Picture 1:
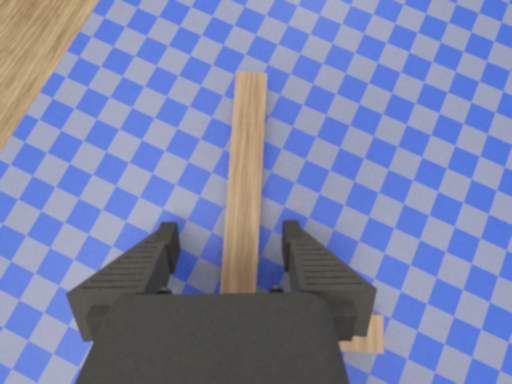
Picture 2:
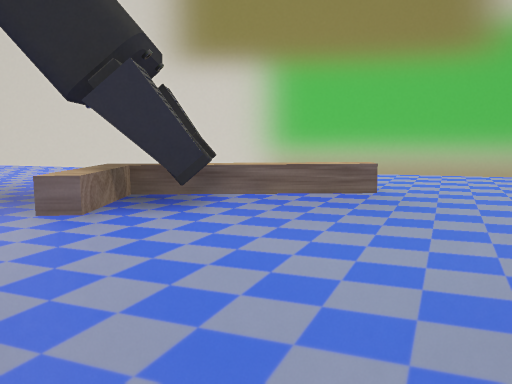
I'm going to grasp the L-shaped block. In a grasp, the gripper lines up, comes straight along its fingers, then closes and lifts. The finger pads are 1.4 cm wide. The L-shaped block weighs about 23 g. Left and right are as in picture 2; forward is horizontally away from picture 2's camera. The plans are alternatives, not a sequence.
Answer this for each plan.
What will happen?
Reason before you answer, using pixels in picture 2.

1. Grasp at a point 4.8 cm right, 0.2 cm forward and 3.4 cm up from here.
Open fingertips: (293, 99) and (309, 90)
Their height above the table: 4.5 cm
Way in: clear.
Between the pads: nothing. They close 3.6 cm short of it.
Answer: The fingers miss it, and close on air.

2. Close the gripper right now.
Open fingertips: (204, 165) and (198, 172)
Their height above the table: 1.1 cm
Way in: clear.
The fingers overlap it by 0.9 cm from their tips.
Width at the pads: 1.5 cm
Once gripped, the pads press on it head-on.
Weight: about 23 g
Center of mass: (197, 180)
The pads can hold that.
Answer: It's held firmly, and lifts cleanly.

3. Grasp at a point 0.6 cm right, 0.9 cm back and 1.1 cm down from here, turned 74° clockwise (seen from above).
Open fingertips: (161, 195) and (260, 191)
Their height above the table: 0.0 cm
Way in: a finger hits the L-shaped block at (141, 164).
Answer: A finger hits the L-shaped block on the way in.
